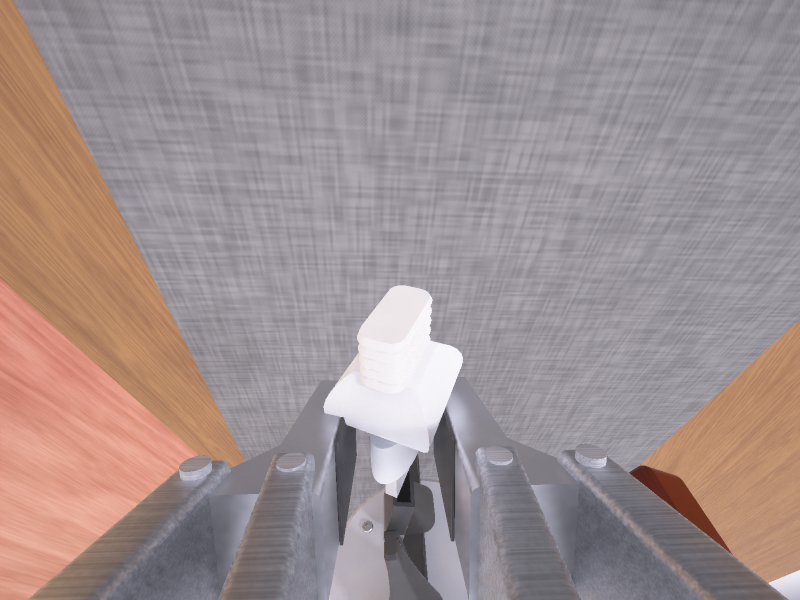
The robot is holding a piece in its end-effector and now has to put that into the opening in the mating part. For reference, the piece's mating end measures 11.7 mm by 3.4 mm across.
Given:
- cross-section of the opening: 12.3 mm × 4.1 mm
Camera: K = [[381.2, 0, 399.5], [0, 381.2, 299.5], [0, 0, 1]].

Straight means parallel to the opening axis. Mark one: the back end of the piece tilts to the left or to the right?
left
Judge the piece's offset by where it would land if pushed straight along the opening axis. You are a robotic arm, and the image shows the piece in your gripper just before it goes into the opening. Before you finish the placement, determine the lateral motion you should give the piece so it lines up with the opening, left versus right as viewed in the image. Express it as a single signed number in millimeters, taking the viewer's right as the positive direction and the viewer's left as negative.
+1.5 mm
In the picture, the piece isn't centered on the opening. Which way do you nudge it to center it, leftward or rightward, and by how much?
Rightward, 1.5 mm
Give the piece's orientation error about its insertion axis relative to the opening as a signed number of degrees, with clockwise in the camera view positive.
24.0°
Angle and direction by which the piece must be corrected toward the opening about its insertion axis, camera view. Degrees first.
24.0° counterclockwise
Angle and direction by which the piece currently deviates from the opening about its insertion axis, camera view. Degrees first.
24.0° clockwise
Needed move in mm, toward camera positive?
-2.3 mm
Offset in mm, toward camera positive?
2.3 mm
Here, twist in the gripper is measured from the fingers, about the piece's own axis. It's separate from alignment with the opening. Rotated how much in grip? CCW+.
-24.0°
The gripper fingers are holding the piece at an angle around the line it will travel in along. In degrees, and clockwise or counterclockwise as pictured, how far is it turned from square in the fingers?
24.0 degrees, clockwise
